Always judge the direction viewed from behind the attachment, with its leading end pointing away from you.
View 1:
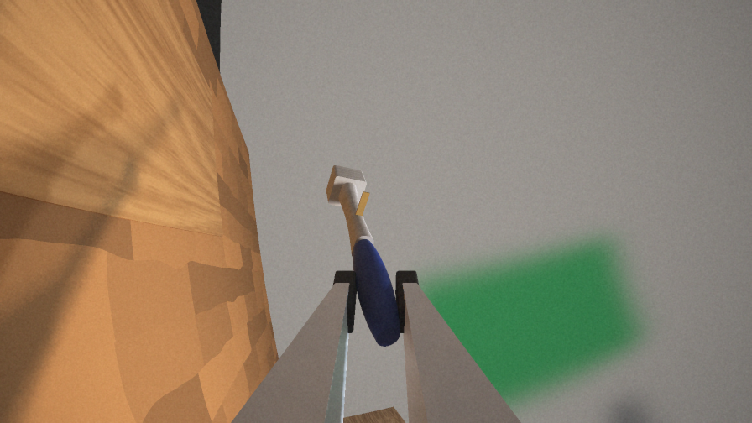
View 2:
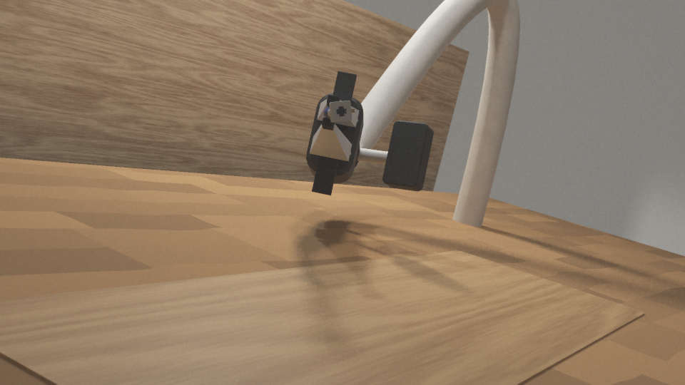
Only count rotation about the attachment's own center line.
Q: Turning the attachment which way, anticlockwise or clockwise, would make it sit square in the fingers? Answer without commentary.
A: anticlockwise
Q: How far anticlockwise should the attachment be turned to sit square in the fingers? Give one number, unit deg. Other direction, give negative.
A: +18
